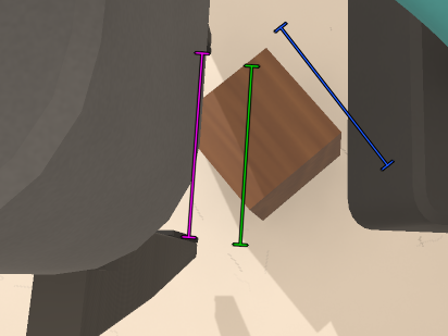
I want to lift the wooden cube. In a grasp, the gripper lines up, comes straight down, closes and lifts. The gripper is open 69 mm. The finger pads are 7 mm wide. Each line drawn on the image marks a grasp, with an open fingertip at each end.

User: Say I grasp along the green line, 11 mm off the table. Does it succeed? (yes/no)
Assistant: no
